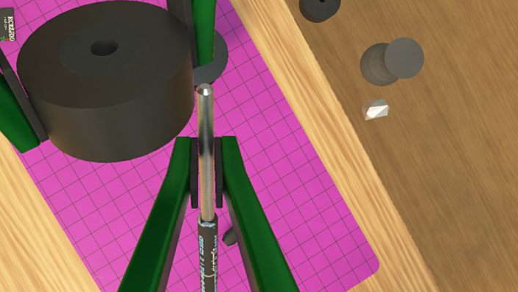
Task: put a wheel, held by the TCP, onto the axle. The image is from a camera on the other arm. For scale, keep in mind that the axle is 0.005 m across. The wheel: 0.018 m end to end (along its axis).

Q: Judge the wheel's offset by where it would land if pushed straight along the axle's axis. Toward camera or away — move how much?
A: 9 mm away from the camera.
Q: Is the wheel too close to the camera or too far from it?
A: Too close
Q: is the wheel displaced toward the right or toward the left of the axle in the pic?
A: toward the left
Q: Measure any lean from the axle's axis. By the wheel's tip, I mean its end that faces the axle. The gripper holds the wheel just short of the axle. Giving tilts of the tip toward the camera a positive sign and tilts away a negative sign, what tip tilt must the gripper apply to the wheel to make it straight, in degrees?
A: +4°
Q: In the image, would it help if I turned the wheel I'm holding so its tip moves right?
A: No
